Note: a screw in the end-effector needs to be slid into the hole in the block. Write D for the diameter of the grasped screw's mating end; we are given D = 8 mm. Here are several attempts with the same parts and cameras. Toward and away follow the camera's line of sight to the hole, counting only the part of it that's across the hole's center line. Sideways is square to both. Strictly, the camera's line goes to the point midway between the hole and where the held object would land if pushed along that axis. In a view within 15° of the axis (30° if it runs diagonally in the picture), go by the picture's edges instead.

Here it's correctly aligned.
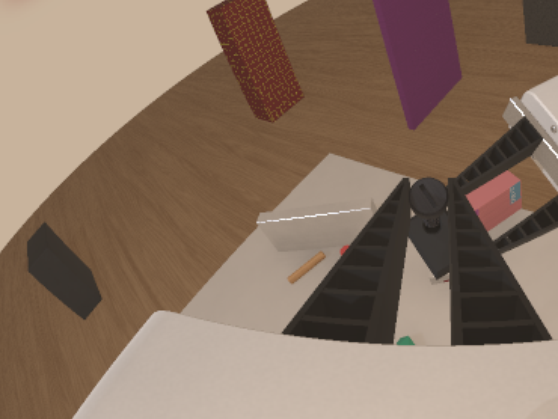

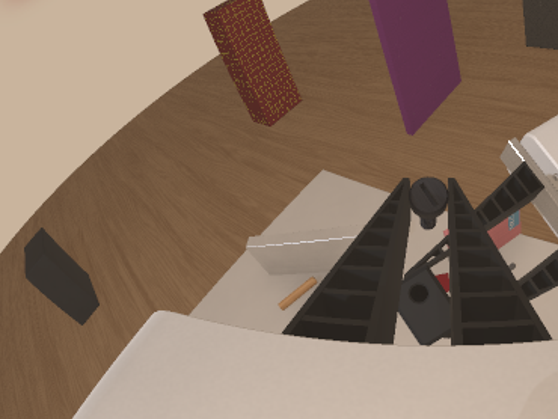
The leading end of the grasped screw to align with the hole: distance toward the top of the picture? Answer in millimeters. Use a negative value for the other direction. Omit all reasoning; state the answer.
-34
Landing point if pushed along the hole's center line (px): [428, 222]

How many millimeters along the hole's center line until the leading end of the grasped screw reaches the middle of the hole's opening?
Hard to tell when looking along the axis: roughly 0 to 12 mm. A side view would settle it.

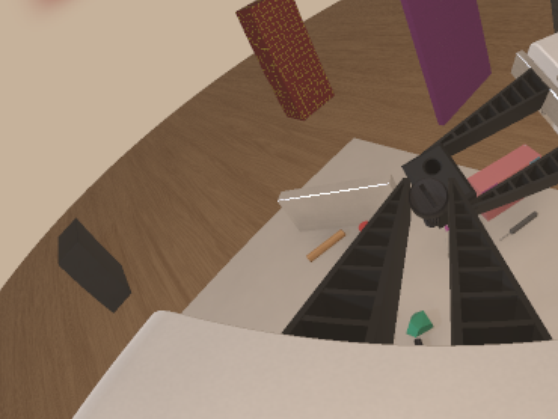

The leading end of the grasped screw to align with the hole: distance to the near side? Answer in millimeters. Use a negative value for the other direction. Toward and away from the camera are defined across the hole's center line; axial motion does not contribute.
-26
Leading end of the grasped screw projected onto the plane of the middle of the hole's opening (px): [431, 220]
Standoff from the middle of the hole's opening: 0 mm

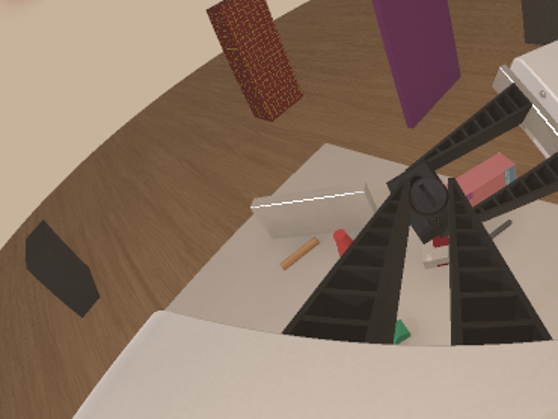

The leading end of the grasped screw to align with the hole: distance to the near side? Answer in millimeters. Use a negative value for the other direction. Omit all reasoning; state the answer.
-21
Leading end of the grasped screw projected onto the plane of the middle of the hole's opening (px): [432, 221]
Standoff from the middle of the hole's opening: 2 mm

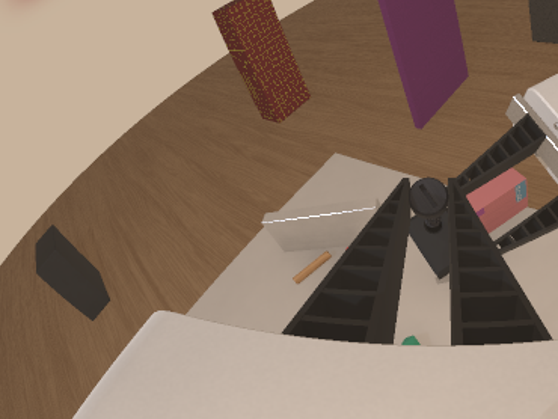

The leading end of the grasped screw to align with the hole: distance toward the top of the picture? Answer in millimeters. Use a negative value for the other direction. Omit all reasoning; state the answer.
0
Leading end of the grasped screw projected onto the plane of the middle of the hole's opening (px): [434, 223]

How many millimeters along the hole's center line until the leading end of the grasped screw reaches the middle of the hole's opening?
Hard to tell when looking along the axis: roughly 1 to 21 mm. A side view would settle it.

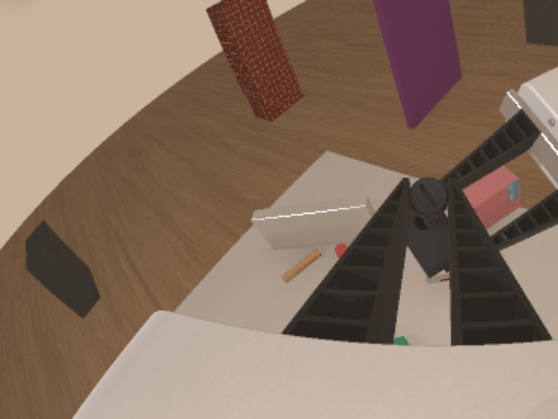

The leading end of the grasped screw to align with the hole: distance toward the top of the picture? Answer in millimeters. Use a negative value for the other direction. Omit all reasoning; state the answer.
0
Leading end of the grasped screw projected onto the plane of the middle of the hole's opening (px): [431, 221]

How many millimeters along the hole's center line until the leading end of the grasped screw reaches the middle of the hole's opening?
Hard to tell when looking along the axis: roughly 0 to 14 mm. A side view would settle it.

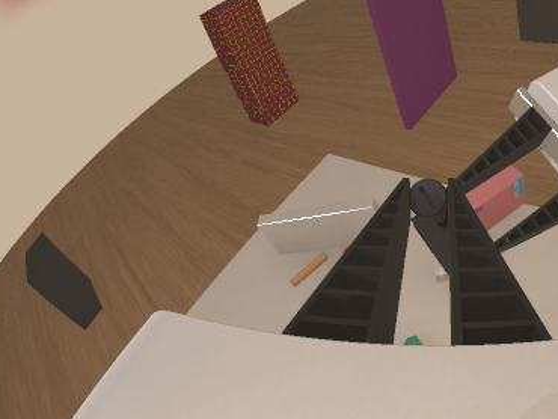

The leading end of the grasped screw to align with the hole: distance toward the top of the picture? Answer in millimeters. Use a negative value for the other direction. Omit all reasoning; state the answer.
0
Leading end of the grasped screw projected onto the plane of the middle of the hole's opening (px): [438, 217]

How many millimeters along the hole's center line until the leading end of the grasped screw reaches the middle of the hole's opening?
Hard to tell when looking along the axis: roughly 0 to 16 mm. A side view would settle it.
